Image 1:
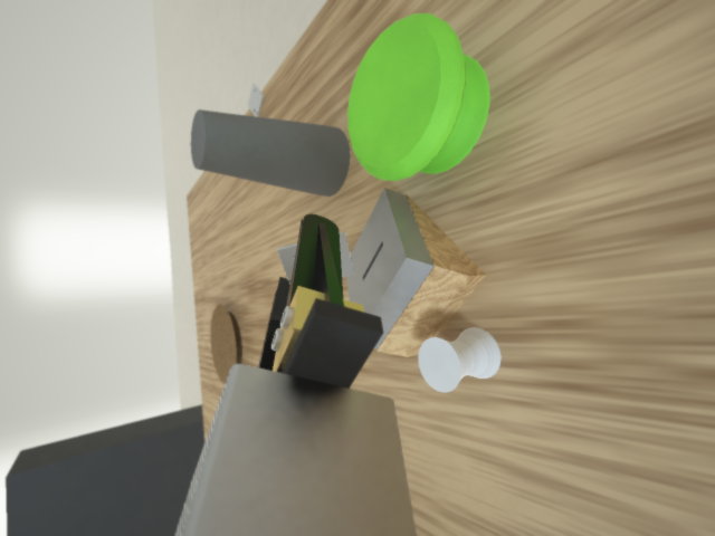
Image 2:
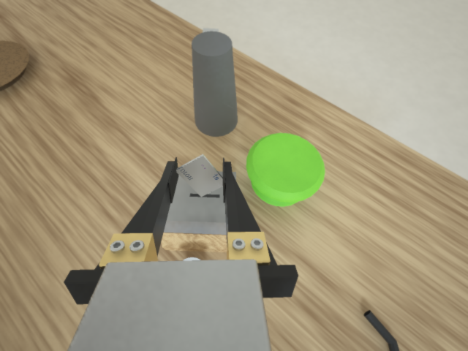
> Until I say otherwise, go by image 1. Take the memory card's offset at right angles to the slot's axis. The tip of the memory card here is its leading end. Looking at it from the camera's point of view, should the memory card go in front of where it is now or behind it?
behind

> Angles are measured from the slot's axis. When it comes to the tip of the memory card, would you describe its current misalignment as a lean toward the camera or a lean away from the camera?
Toward

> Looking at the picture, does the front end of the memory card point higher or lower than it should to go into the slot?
higher
